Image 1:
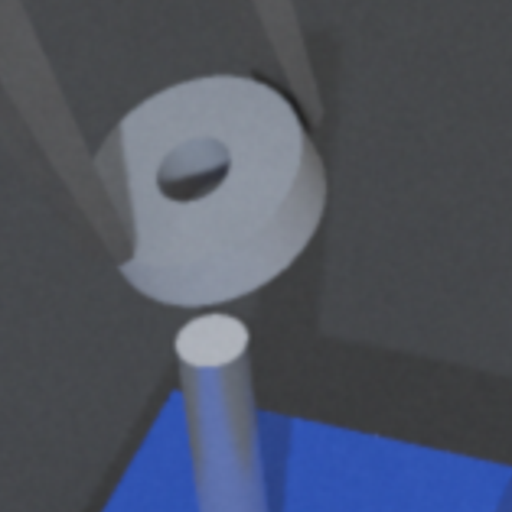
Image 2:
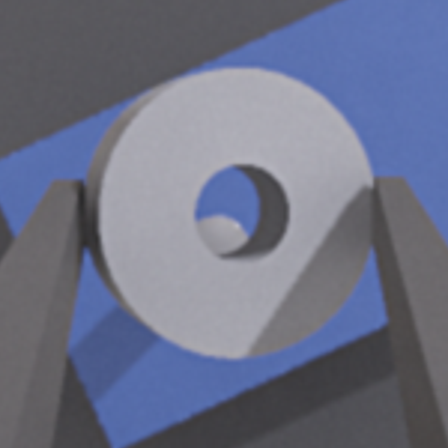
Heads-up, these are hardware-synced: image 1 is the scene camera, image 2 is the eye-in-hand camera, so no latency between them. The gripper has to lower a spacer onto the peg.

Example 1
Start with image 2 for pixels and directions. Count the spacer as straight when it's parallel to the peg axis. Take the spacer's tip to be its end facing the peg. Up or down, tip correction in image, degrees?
Down 3°
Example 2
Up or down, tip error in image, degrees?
Up 3°
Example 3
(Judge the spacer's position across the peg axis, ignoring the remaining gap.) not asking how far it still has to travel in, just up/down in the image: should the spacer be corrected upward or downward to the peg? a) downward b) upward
a
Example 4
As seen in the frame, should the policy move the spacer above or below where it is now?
Below
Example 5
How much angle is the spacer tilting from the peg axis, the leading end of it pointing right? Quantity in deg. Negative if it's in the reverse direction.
-17
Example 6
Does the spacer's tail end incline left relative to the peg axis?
no
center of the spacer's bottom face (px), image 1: (219, 211)
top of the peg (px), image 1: (211, 340)
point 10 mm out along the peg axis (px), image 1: (205, 292)
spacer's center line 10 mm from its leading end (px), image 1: (195, 171)
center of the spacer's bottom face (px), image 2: (214, 209)
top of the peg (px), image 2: (215, 252)
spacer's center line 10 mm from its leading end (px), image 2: (241, 213)
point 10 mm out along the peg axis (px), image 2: (214, 255)
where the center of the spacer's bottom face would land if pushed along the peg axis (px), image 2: (217, 210)
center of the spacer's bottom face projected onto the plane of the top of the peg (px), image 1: (238, 362)
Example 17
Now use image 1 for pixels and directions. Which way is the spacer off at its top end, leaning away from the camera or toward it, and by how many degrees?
Toward the camera, 8°
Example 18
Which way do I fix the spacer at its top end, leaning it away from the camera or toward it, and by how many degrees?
Away from the camera, 8°
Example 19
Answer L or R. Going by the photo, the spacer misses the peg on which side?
R
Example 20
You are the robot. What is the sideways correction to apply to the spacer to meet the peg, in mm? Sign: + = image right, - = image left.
-3 mm
